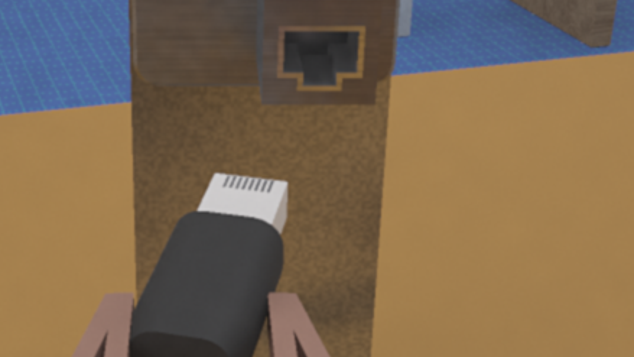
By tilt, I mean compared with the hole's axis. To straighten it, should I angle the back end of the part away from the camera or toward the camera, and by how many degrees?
Toward the camera, 4 degrees
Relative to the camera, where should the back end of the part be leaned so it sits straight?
Toward the camera
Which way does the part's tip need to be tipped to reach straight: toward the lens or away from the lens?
Away from the lens, by 4°.
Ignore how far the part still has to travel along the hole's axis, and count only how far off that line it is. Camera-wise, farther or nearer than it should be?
Farther
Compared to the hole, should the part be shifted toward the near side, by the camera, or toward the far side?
Toward the near side, 16.2 mm.
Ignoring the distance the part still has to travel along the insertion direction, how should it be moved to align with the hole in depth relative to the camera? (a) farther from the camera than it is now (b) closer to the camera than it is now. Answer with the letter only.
b
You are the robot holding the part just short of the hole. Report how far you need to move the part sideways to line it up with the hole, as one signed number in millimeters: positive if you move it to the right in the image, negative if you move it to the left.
+14.6 mm
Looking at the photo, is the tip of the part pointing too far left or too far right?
It's pointing too far right.
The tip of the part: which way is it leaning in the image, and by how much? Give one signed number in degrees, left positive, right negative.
-15°
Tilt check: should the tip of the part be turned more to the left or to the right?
left
